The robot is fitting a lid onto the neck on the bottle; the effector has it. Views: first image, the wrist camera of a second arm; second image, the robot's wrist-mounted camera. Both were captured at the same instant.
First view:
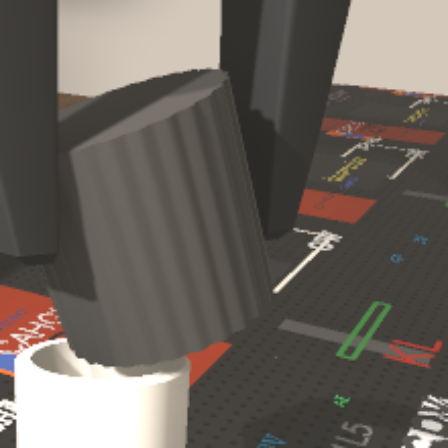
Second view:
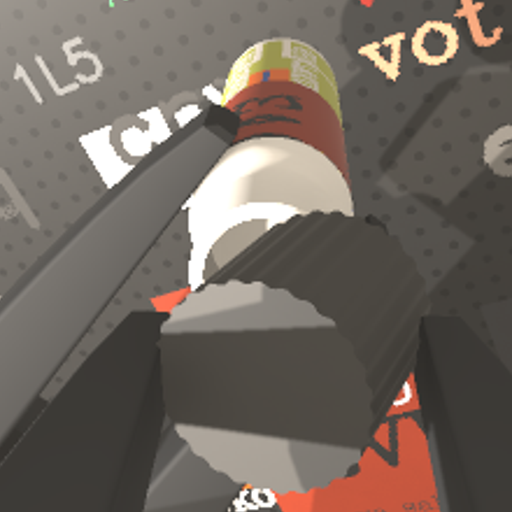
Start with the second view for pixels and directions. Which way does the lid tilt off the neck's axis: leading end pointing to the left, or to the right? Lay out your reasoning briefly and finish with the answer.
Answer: Leading end at (333,305)
20 mm back along its center line: (280,366)
If it were straight, that would be at (338,379)
The difference has a component of 57.5 px to the left
At about 7.92 px/mm, that's 57.5 / 7.92 = 7.3 mm
Its back end leans asin(7.3 / 20) = 21° that way, so its leading end points to the right
So: Right
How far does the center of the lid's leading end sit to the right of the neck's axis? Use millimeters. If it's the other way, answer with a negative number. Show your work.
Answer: Leading end at (333,305), neck at (266,277)
Gap along the axis ≈ 5.4 mm
Pushed straight on, it lands at (332,289)
Its miss has a component of 65.5 px to the right
Scale that way ≈ 6.66 px/mm
Offset = 65.5 / 6.66 = 9.8 mm
So: 9.8
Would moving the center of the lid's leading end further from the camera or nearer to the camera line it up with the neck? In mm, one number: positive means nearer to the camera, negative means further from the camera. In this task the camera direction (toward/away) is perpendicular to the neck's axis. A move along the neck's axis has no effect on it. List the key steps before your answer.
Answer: The second view: leading end at (333,305), neck at (266,277)
The first view: leading end at (168,310), neck at (102,357)
Let g be the gap along the axis, d the offset away from the second view's camera, and s the offset to the right in the second view
s ≈ 9.8 mm
In the second view it looks 3.3 mm out along the axis: 0.44 g + 0.9 d - 0.07 s = 3.3
In the first view it looks 6.5 mm out along the axis: 0.96 g - 0.22 d + 0.17 s = 6.5
Solving: g = 5.4 mm, d = 1.8 mm
So: 1.8
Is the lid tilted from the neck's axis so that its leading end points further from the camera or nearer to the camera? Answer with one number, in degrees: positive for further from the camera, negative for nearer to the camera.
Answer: 3
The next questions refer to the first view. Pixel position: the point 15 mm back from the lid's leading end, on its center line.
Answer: (137,207)
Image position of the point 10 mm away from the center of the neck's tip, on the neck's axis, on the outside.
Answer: (103,283)
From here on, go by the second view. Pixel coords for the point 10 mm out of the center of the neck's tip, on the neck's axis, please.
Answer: (264,308)
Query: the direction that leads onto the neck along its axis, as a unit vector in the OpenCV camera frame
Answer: [0.05, -0.47, 0.88]
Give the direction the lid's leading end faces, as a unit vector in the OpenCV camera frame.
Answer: [0.41, -0.39, 0.82]
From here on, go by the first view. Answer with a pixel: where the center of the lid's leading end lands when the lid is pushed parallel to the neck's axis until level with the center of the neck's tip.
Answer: (166,349)
